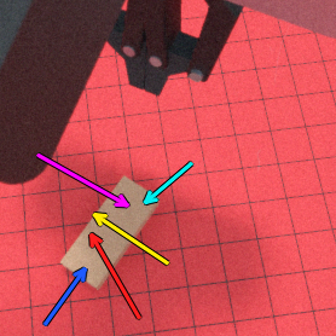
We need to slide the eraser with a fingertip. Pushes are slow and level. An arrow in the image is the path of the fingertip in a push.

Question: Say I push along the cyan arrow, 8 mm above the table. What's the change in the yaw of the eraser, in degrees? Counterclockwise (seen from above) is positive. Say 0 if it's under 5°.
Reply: 0
